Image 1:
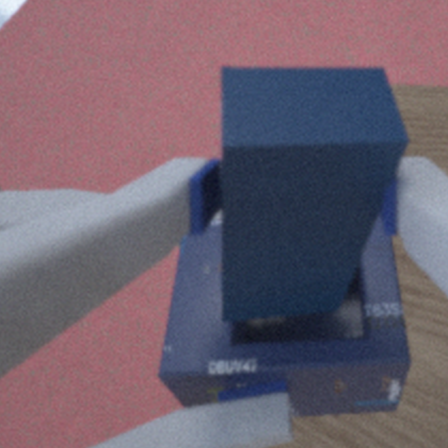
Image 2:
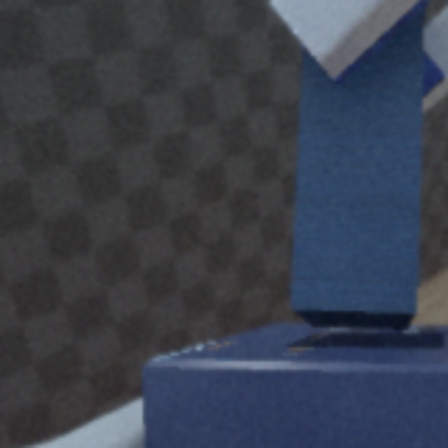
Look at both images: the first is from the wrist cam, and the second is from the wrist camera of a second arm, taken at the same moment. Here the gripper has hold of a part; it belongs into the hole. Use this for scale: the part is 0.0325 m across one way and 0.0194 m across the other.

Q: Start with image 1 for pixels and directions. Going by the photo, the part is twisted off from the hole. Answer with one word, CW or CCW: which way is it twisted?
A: CCW
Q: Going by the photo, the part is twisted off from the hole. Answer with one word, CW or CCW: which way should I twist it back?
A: CW
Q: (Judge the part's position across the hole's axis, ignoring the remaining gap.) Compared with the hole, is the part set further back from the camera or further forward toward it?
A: Further back
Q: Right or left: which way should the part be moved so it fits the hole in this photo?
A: right
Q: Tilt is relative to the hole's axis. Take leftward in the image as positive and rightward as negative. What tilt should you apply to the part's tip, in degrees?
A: -9°
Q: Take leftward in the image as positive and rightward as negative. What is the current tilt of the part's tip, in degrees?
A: 9°
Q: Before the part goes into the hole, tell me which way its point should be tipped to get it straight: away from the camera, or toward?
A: Toward
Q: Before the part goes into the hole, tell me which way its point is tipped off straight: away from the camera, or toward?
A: Away
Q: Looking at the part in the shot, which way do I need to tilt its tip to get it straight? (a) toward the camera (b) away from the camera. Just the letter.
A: a
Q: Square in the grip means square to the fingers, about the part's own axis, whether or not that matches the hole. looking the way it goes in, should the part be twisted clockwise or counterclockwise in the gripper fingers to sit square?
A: clockwise
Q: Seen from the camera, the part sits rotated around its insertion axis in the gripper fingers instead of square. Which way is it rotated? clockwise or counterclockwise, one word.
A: counterclockwise
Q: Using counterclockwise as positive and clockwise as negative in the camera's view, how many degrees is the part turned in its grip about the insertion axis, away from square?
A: +9°
